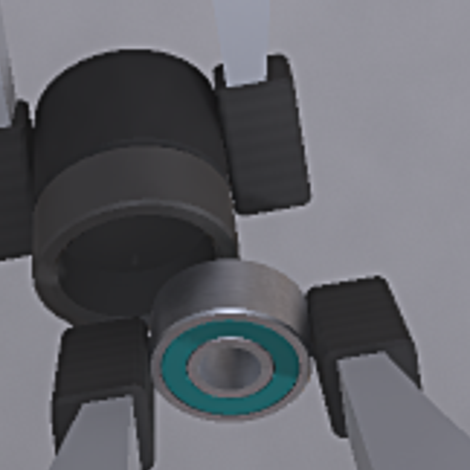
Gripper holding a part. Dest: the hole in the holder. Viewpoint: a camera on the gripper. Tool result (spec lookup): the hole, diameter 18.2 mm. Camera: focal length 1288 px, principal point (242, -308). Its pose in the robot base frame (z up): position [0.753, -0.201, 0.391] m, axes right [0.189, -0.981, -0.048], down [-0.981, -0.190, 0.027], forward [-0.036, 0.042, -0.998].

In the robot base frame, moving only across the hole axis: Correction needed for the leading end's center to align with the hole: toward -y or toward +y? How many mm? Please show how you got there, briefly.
Move to the right ≈ -9.9 mm, along [0.28, -0.95, -0.14]
Move further from the camera ≈ -4.5 mm, along [-0.85, -0.18, -0.49]
y: -9.9 × -0.95 + -4.5 × -0.18 = 10.2 mm
So: +y, 10.2 mm
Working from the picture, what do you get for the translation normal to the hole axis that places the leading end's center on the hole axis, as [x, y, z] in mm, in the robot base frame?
[1.0, 10.2, 3.6]
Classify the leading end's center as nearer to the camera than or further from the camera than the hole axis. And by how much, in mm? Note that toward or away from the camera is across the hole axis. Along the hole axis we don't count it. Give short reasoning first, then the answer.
Leading end at (230, 316), hole at (137, 272)
Gap along the axis ≈ 4.1 mm
Pushed straight in, it lands at (226, 284)
Its miss has a component of 24.6 px further from the camera
Scale that way ≈ 5.5 px/mm
Offset = 24.6 / 5.5 = 4.5 mm
So: Further, 4.5 mm
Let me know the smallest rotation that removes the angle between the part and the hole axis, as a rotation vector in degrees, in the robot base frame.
[8, -4, 3]
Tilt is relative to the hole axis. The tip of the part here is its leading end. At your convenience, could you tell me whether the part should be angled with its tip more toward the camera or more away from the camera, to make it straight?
Toward
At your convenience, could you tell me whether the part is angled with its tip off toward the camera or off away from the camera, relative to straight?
Away
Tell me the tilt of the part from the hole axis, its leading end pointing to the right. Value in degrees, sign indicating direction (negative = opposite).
7
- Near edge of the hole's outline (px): (130, 220)
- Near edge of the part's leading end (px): (226, 259)
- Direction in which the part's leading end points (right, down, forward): [-0.01, -0.42, 0.91]
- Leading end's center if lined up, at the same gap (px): (139, 304)
